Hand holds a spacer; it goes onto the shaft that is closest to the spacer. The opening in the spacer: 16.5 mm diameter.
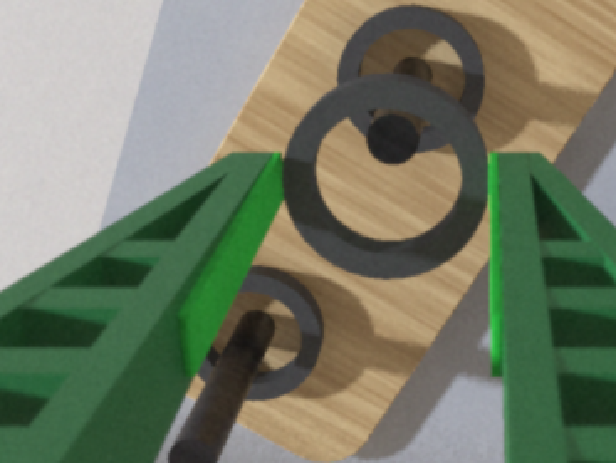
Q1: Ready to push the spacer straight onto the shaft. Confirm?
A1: Yes. It's lined up and straight, so slide it straight on.

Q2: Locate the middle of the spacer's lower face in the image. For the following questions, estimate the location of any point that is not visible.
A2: (389, 171)

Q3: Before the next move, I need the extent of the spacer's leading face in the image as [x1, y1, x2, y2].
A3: [289, 73, 488, 264]

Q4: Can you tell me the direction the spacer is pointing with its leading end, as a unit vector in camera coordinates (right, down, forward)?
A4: [-0.01, -0.26, 0.96]

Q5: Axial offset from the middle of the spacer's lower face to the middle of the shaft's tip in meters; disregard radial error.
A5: Can't tell exactly when looking along the axis: probably 0.0010 to 0.0140 m. A side view would settle it.

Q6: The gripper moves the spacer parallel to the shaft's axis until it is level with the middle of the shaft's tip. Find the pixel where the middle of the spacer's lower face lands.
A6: (393, 156)
